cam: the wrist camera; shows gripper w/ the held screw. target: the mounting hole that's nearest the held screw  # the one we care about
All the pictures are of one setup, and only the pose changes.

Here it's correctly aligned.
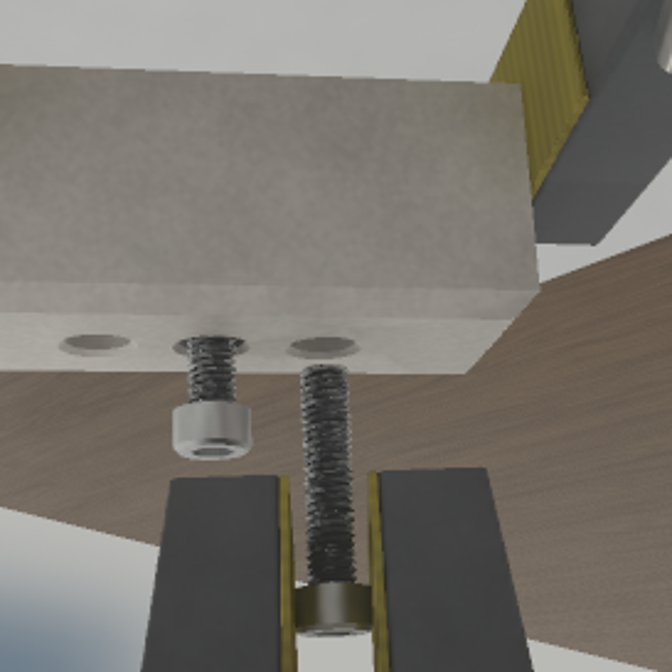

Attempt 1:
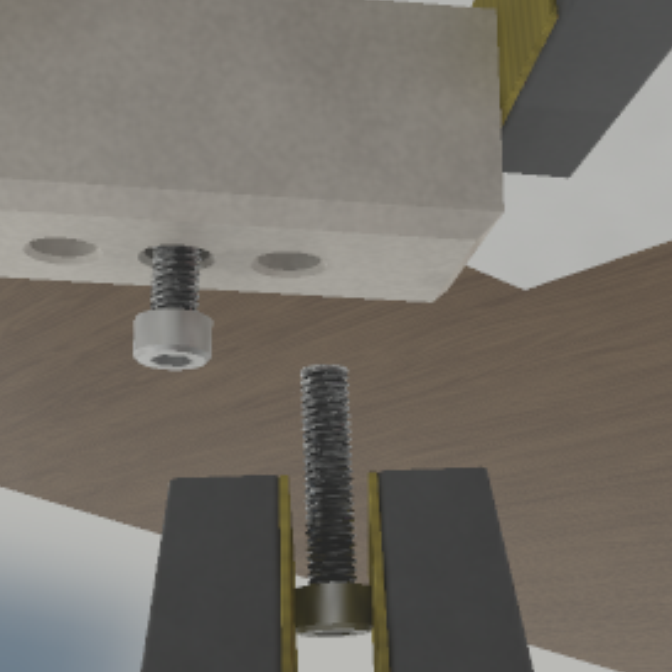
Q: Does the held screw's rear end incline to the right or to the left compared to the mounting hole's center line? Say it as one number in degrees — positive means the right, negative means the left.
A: 3

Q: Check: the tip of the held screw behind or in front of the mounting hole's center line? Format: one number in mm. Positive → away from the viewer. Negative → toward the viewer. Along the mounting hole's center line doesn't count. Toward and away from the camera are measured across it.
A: 2.2

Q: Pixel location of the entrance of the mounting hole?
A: (288, 265)
